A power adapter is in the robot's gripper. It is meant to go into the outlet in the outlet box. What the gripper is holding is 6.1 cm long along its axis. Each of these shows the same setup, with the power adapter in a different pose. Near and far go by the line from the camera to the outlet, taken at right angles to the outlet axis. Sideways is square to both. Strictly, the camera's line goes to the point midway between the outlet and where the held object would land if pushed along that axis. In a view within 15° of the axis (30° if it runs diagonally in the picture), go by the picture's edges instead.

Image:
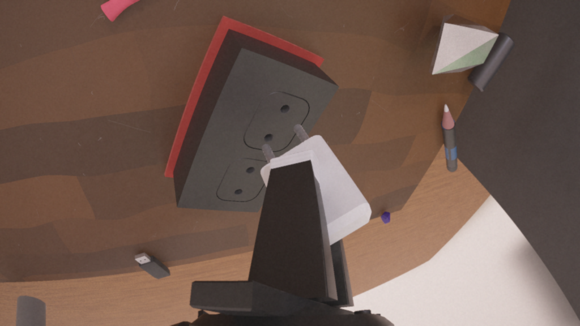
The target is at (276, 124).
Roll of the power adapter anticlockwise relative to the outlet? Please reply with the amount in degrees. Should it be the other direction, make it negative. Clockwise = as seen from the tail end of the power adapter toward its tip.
-35
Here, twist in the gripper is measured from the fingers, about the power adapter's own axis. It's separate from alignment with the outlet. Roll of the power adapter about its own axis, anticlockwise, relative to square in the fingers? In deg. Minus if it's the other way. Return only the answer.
0

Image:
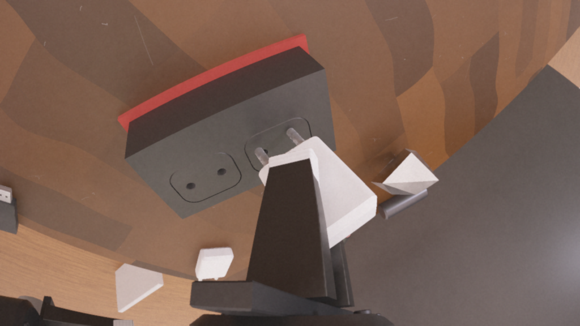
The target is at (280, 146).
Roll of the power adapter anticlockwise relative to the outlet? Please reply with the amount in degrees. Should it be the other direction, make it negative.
+2
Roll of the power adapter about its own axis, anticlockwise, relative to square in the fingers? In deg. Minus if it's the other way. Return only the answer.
-9

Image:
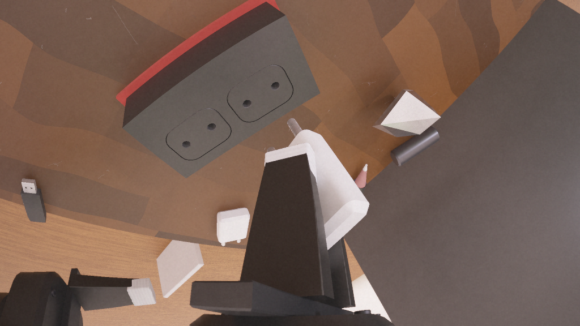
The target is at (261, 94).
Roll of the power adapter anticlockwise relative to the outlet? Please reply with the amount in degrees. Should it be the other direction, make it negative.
+29
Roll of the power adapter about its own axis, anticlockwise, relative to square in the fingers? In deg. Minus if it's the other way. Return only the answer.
+29

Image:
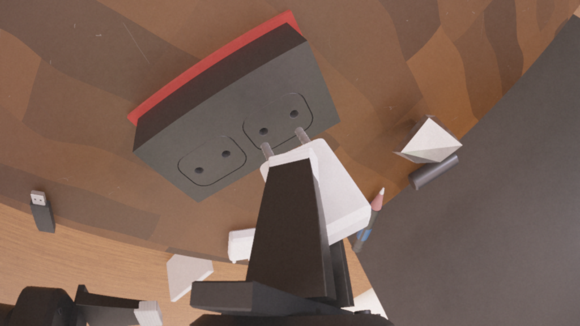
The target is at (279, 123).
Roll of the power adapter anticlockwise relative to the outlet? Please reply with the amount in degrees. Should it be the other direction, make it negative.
-11
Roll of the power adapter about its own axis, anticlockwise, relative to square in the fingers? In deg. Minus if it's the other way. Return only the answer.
-11

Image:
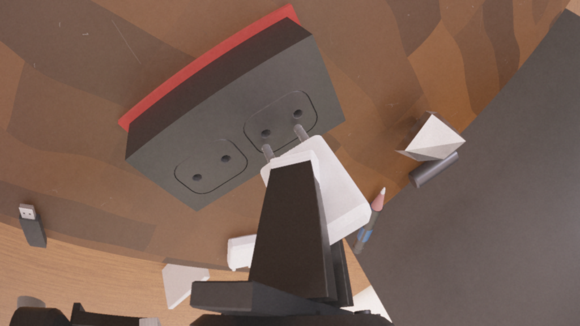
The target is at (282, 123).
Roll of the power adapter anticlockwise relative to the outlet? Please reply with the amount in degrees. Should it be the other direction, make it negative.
0
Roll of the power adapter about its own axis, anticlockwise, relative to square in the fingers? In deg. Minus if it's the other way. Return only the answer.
0

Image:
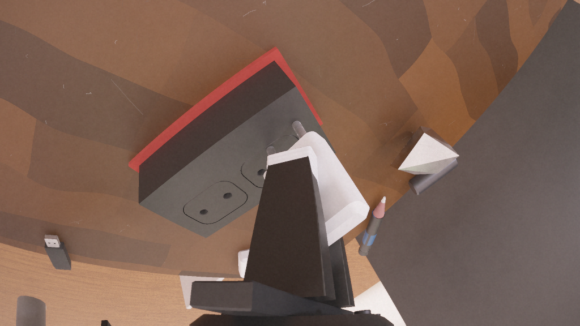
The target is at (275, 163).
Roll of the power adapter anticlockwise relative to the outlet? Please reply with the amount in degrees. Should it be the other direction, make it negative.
+14
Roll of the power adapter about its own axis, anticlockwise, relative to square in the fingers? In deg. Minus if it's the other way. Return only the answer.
+18

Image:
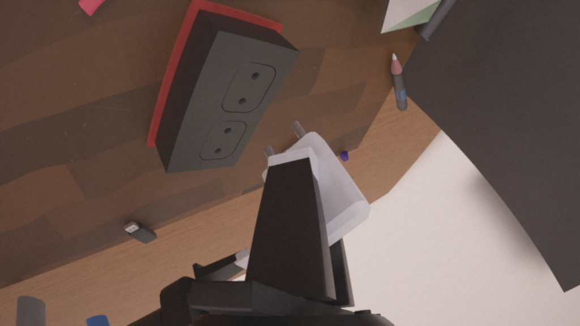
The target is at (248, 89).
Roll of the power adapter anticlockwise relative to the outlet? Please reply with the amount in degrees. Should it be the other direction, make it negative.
-23
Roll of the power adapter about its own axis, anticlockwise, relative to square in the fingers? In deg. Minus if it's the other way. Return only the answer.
+14

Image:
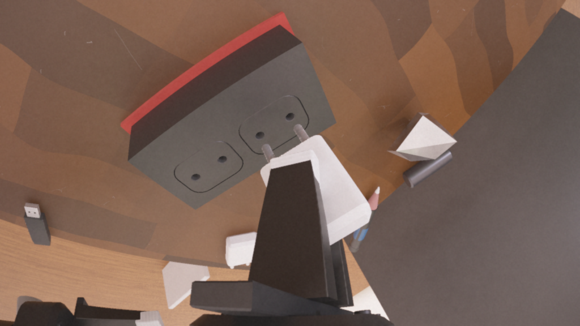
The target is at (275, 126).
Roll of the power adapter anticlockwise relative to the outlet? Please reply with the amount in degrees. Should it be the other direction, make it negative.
0
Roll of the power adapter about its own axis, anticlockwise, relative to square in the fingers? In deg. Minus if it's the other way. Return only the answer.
0
